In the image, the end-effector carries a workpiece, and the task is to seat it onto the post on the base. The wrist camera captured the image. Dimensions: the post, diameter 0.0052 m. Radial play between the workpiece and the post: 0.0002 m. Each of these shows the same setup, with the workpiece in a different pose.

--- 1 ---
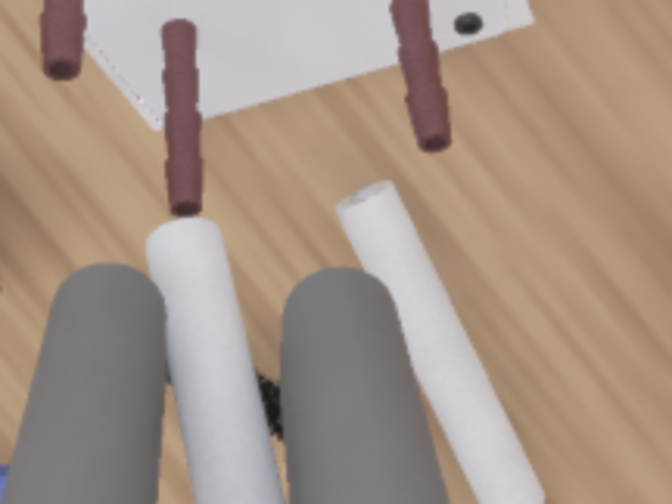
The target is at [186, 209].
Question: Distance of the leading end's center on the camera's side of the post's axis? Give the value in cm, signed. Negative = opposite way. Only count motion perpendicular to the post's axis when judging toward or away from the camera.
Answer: -0.14
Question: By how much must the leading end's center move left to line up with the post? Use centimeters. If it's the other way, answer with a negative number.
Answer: -0.05
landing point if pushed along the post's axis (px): [182, 215]

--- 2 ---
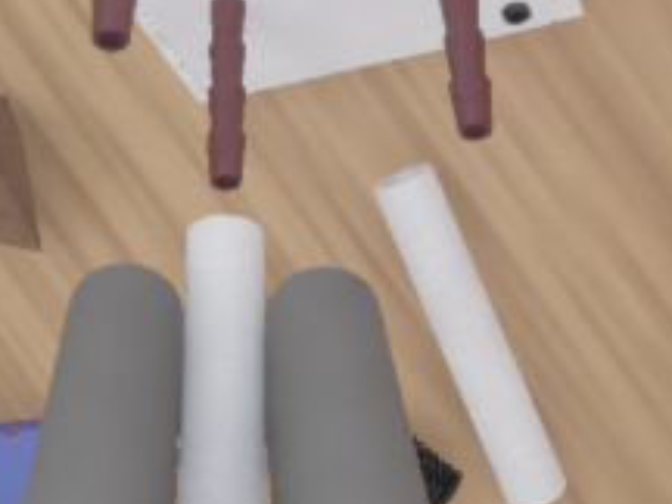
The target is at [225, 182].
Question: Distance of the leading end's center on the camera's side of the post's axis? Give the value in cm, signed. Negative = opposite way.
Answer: 0.00
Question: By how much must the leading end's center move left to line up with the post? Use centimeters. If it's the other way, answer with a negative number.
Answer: 0.00
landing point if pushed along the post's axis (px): [225, 182]

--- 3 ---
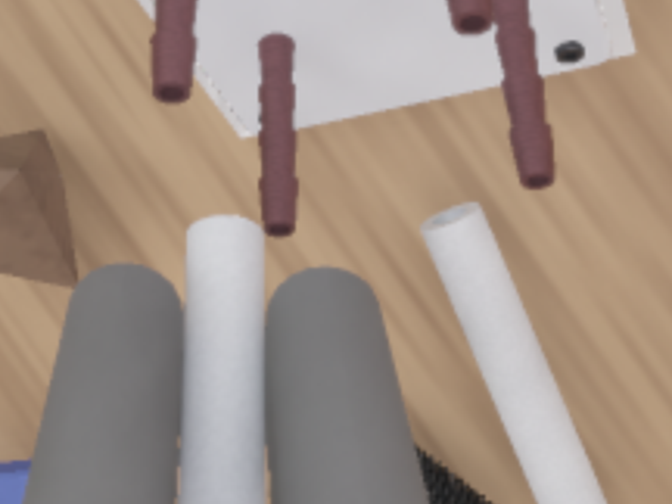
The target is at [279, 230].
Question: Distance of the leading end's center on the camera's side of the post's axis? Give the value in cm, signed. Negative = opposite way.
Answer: 0.09
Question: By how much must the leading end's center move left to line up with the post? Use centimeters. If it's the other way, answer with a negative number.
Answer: -0.67
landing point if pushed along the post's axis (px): [225, 226]

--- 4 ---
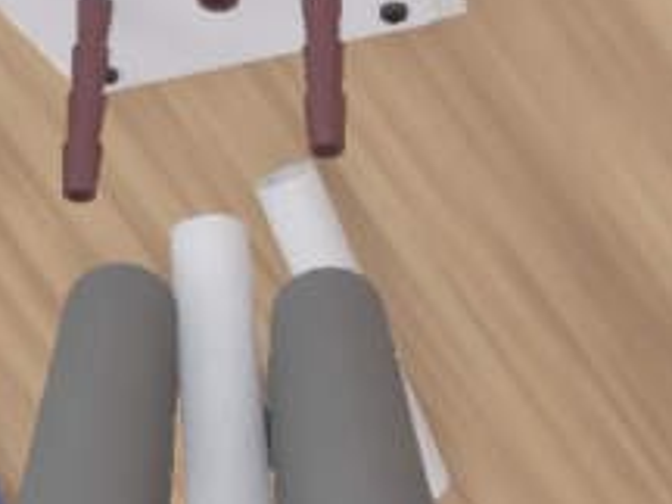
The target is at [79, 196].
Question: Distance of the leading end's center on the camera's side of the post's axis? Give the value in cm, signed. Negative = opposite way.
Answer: -0.03
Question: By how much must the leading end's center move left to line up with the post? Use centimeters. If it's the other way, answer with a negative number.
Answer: 1.60
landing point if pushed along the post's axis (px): [209, 202]

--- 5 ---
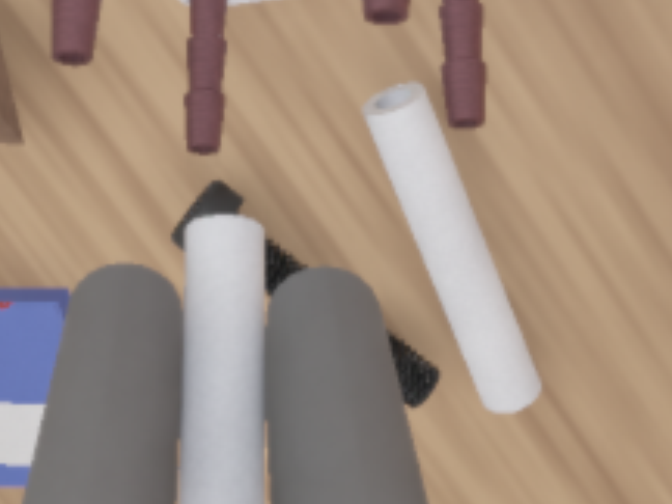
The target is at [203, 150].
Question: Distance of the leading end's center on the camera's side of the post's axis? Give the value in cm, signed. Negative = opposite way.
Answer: -0.42
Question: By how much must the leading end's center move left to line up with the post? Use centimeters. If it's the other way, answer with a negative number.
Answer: 0.29
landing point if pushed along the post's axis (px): [226, 160]

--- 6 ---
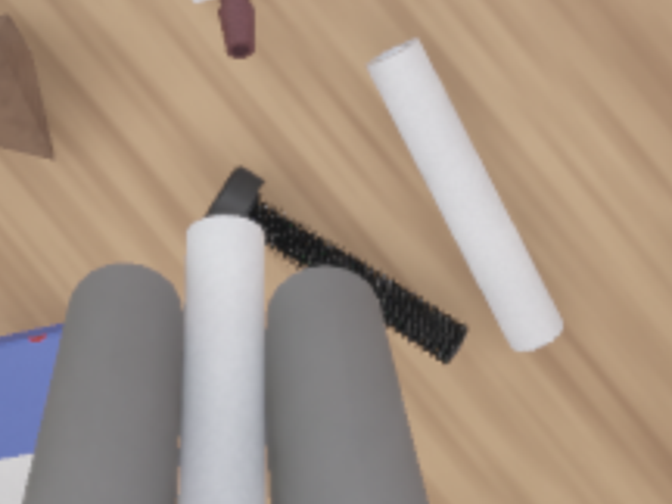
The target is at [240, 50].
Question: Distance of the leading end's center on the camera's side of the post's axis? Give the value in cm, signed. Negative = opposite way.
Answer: 0.07
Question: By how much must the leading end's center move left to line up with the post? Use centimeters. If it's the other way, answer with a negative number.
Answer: -0.45
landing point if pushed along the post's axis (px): [207, 51]
